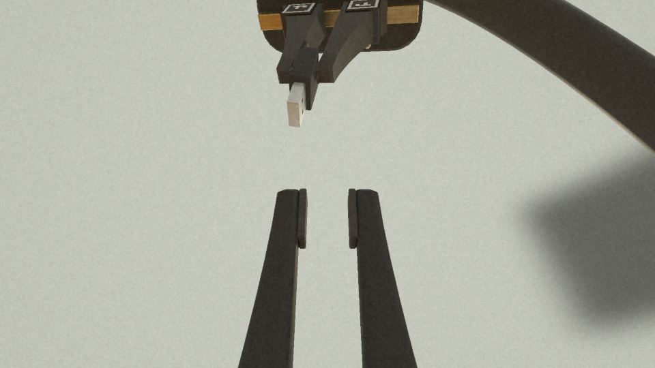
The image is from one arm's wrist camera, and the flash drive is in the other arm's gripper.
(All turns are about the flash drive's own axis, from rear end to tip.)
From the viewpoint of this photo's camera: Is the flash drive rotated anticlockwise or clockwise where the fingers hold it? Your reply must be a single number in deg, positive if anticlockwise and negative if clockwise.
-9
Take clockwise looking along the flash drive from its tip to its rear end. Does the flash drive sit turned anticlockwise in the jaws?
No
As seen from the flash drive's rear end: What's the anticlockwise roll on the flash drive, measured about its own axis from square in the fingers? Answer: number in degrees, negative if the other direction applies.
9
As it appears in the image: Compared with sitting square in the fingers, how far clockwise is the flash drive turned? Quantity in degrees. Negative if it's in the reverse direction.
9
